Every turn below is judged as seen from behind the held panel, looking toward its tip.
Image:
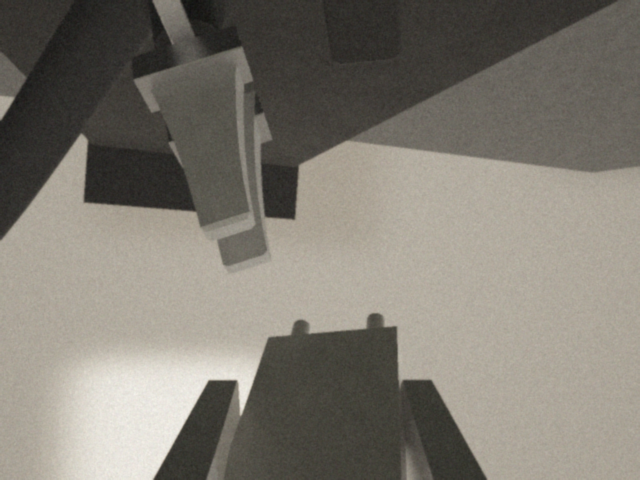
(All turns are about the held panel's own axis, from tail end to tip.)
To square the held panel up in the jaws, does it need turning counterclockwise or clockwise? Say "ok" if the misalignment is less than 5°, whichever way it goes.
Clockwise
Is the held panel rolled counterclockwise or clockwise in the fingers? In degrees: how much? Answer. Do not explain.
Counterclockwise, 11°
